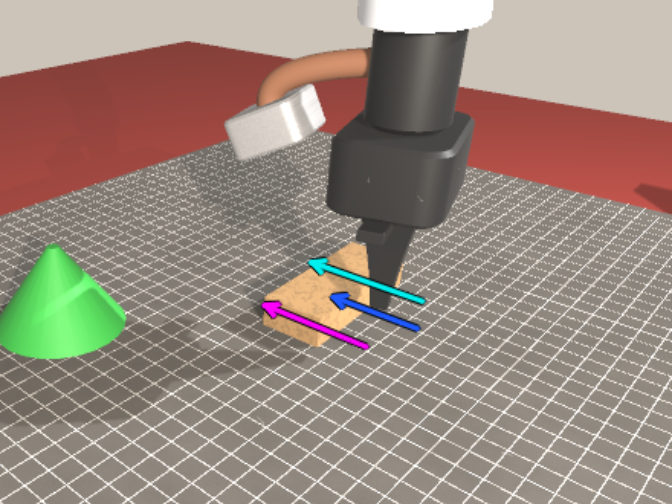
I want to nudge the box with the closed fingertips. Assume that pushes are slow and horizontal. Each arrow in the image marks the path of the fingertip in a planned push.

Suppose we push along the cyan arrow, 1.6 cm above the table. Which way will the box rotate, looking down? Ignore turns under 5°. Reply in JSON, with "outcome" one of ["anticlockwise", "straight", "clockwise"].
{"outcome": "anticlockwise"}
